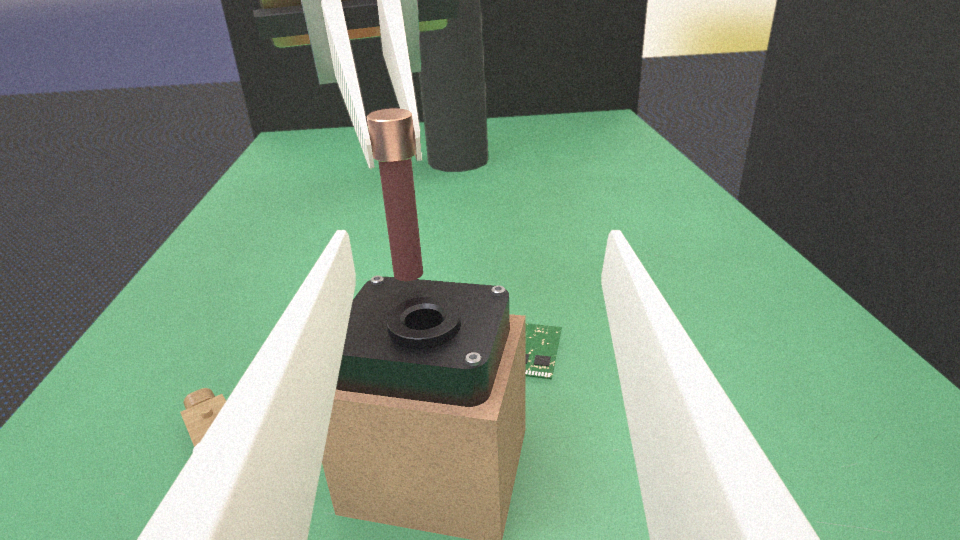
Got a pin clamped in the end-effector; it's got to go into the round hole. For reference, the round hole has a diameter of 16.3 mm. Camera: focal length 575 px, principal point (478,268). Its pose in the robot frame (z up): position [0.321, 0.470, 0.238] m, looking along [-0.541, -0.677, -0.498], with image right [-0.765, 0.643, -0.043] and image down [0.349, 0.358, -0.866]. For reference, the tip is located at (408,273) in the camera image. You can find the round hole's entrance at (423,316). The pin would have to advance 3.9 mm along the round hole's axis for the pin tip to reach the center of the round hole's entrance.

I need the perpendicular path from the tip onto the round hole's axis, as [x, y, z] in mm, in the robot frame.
[12.1, 28.3, 0.0]
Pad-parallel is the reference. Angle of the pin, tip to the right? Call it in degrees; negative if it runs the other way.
-2
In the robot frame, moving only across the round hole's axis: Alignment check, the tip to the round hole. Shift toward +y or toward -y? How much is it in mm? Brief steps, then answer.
Move to the right ≈ 4.3 mm, along [-0.86, 0.52, 0.00]
Move further from the camera ≈ -30.5 mm, along [-0.52, -0.86, 0.00]
y: 4.3 × 0.52 + -30.5 × -0.86 = 28.5 mm
Answer: +y, 28.5 mm
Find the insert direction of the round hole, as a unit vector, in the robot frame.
[0.00, 0.00, -1.00]
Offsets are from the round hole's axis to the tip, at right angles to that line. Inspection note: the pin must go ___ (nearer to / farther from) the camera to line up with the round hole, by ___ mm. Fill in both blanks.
Nearer to, 30.5 mm
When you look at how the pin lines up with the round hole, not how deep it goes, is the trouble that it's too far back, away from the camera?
Yes
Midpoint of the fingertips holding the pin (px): (394,152)
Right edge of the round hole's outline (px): (442,313)
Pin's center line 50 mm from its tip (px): (396,170)
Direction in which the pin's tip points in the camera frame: [0.04, 0.87, 0.50]
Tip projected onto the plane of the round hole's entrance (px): (409,280)
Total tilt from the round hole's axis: 0°
